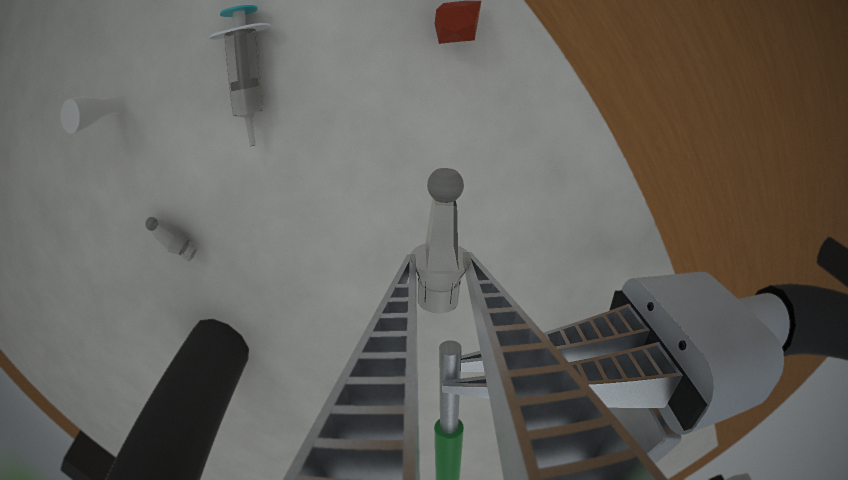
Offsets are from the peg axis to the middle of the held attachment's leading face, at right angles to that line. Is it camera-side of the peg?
No.
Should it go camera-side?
Yes.
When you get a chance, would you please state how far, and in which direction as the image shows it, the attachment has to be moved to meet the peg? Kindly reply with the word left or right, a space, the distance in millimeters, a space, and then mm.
right 5 mm
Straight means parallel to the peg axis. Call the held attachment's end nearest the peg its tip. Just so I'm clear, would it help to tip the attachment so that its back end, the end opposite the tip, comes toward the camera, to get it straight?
No
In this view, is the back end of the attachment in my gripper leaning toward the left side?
No
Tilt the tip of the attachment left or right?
Right
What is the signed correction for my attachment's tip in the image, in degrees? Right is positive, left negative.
4.1°
